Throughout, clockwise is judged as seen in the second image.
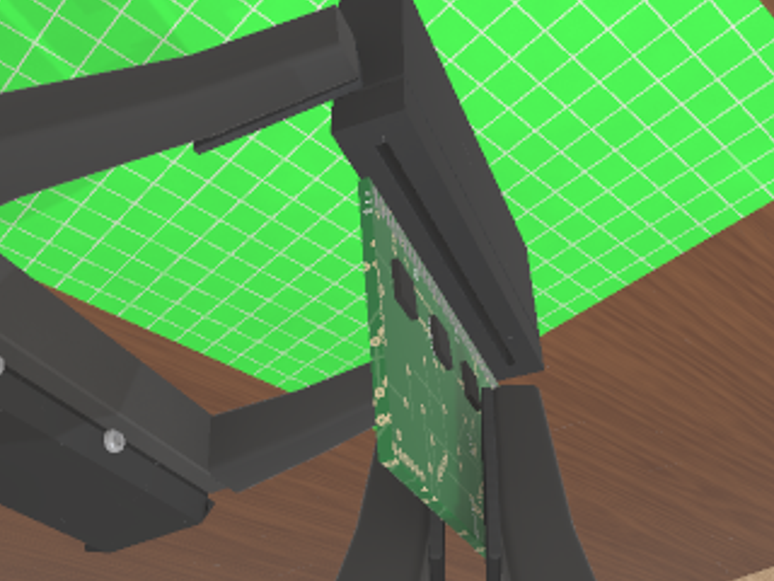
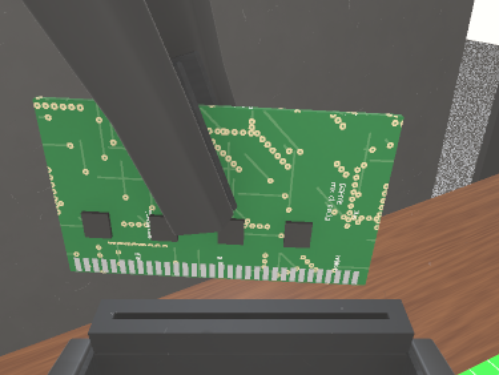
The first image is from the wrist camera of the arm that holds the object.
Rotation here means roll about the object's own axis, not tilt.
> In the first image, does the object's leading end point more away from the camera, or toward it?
away
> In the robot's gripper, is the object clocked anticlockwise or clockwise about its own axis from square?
anticlockwise
